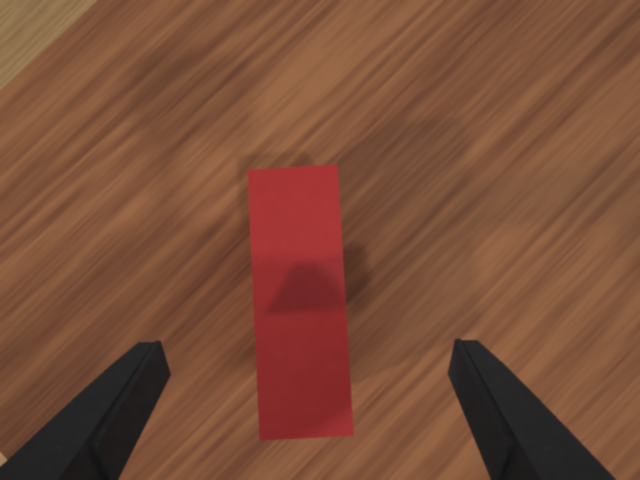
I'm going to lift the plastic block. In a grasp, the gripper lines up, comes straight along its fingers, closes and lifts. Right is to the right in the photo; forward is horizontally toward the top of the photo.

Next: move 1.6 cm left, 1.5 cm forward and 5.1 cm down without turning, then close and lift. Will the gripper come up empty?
No

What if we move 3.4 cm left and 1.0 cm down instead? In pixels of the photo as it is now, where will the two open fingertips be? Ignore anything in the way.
(82, 348) and (339, 347)

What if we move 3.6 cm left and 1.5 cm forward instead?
(57, 311) and (336, 309)

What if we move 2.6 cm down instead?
(198, 338) and (426, 337)

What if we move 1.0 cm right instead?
(199, 357) and (483, 356)
